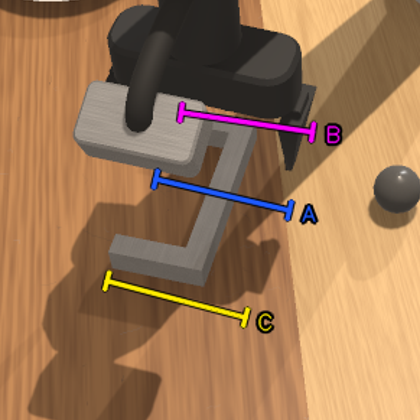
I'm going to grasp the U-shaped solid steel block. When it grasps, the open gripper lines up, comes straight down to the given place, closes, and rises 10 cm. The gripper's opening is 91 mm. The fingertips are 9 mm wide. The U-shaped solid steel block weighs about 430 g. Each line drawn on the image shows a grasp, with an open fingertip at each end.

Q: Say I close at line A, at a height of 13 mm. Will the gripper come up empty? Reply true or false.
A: false
